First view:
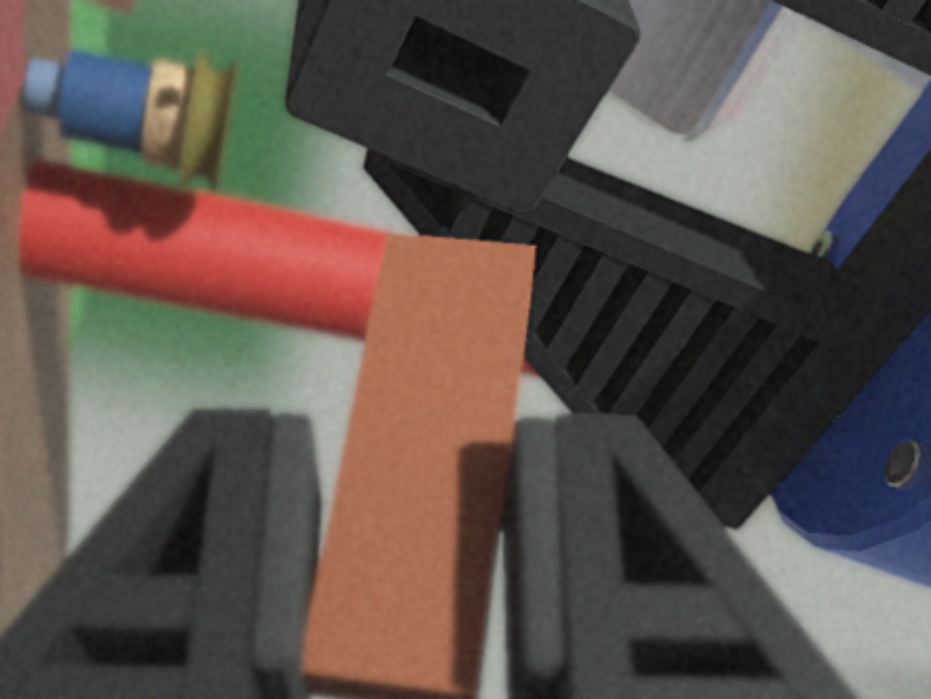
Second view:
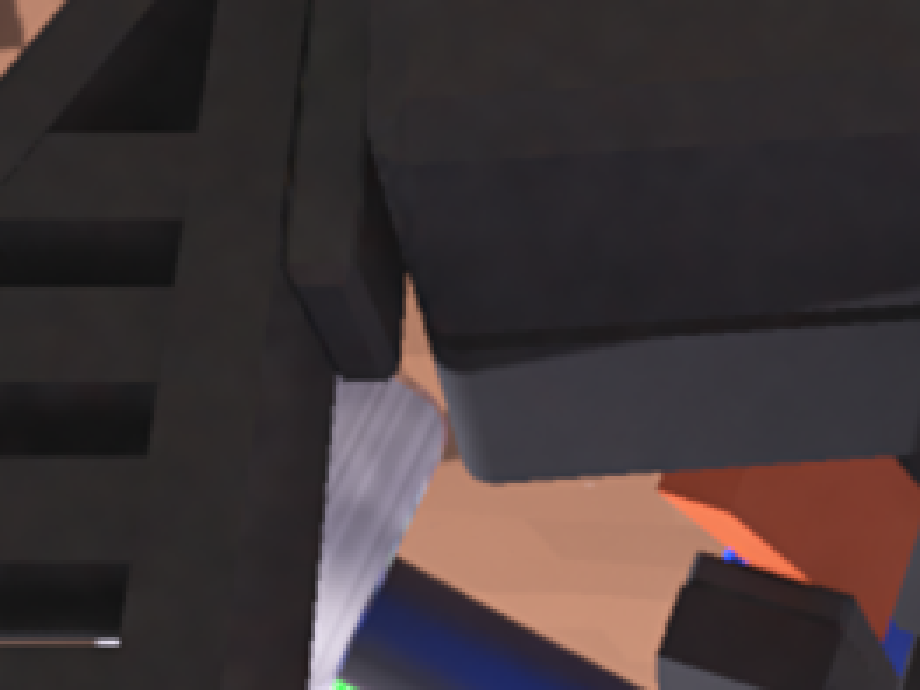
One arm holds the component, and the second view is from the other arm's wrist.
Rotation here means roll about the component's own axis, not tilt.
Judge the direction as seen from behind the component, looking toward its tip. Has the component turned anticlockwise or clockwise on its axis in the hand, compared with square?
anticlockwise
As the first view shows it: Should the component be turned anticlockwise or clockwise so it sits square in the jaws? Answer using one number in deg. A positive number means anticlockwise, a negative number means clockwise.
-2.7
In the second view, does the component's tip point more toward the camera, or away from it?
toward
